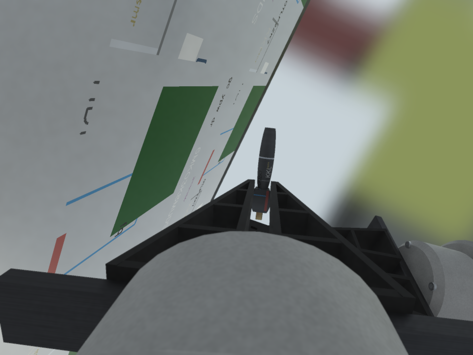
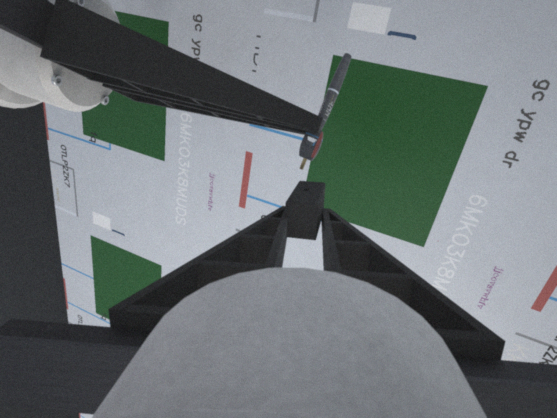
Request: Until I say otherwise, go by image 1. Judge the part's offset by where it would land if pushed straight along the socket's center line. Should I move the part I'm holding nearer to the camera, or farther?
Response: I should move it farther.

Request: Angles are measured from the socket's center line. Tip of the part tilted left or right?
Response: Right

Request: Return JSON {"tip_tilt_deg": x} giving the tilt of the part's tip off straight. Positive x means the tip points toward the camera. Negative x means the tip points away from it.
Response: {"tip_tilt_deg": 17}

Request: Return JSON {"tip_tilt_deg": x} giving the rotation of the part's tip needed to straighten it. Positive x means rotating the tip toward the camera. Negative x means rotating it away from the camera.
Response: {"tip_tilt_deg": -17}

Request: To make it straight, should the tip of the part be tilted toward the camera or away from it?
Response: The tip should be tilted 17° away from the camera.
